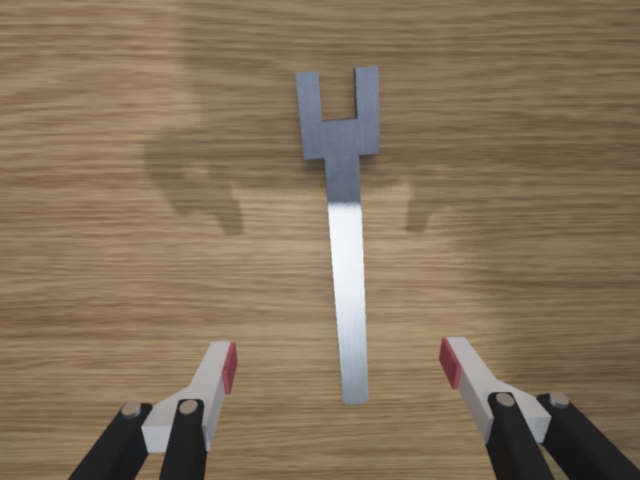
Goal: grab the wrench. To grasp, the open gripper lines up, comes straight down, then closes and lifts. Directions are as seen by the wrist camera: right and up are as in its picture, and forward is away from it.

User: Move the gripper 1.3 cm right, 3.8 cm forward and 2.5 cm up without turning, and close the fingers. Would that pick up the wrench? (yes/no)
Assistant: no

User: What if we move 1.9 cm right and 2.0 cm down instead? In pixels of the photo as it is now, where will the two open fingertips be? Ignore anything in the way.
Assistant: [290, 408] and [493, 403]

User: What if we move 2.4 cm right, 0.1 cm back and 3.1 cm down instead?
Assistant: [303, 441] and [507, 436]

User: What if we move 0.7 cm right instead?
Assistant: [258, 352] and [461, 348]

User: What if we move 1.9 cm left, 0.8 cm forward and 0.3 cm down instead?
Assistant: [191, 353] and [383, 349]
